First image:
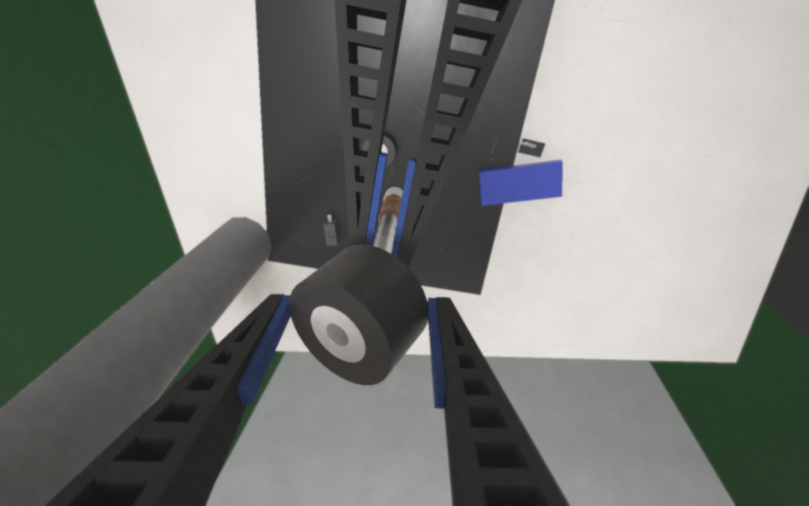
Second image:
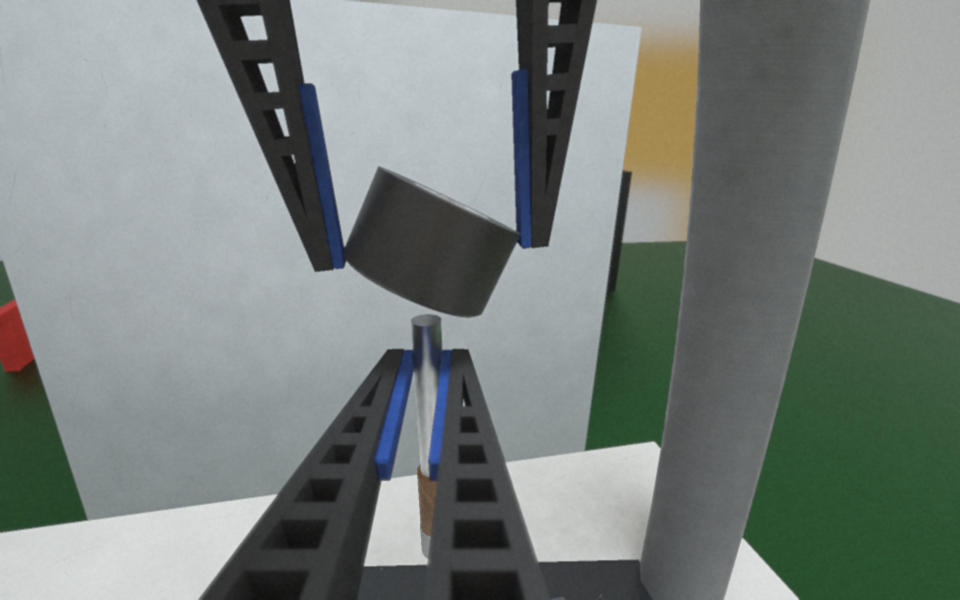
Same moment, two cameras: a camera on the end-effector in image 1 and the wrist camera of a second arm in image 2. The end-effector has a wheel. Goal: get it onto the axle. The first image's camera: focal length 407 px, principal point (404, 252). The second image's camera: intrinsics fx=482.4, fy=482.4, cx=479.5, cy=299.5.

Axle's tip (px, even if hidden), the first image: (376, 274)
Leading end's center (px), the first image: (380, 293)
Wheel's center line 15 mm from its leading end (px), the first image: (350, 322)
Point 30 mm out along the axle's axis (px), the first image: (361, 334)
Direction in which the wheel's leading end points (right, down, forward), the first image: [0.51, -0.46, 0.73]
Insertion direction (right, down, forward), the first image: [0.07, -0.48, 0.88]
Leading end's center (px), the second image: (414, 283)
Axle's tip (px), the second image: (426, 319)
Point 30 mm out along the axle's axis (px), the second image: (419, 192)
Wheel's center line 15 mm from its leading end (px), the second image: (440, 224)
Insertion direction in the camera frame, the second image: [0.01, 0.94, 0.35]
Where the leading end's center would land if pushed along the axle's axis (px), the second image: (416, 318)
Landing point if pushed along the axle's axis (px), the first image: (383, 278)
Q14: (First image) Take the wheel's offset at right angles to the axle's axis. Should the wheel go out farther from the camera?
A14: No
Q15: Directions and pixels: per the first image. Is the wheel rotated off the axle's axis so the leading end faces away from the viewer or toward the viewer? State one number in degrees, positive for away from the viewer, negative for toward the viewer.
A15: -10
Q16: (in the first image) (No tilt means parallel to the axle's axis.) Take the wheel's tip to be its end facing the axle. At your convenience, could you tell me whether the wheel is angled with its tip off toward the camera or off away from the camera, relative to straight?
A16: Toward
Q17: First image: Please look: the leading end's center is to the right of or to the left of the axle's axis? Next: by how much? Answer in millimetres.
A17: 2.5 mm right
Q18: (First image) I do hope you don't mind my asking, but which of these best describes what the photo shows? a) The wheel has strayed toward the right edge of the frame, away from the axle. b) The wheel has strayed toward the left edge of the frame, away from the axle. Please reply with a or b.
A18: a
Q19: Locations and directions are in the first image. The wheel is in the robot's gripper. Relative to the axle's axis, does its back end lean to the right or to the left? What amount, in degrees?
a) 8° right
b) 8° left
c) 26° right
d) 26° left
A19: d
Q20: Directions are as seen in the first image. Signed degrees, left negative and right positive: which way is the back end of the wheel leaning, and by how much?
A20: -26°
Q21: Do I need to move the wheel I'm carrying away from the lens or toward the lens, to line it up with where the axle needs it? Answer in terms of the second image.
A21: I need to move it toward the lens.
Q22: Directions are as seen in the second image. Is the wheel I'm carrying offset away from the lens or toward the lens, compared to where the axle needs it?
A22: It's offset away from the lens.
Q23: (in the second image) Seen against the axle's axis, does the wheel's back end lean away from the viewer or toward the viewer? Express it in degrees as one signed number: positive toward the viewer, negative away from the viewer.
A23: -5
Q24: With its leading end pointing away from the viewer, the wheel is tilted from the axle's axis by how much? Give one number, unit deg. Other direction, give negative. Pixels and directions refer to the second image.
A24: -5
